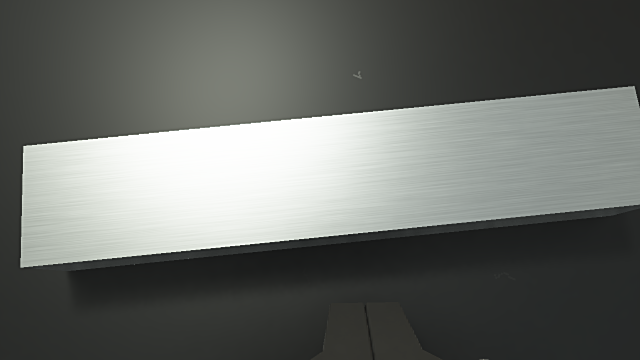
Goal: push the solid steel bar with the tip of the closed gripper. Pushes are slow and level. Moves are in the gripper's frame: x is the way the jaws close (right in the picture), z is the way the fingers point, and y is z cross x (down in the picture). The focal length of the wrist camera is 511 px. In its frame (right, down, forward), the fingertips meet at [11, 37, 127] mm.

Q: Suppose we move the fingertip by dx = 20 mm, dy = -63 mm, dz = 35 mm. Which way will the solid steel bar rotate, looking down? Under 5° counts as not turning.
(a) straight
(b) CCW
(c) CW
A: b

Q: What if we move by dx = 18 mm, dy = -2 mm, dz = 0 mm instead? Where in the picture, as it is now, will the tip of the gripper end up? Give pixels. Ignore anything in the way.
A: [436, 321]

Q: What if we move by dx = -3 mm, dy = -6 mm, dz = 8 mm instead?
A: [349, 294]
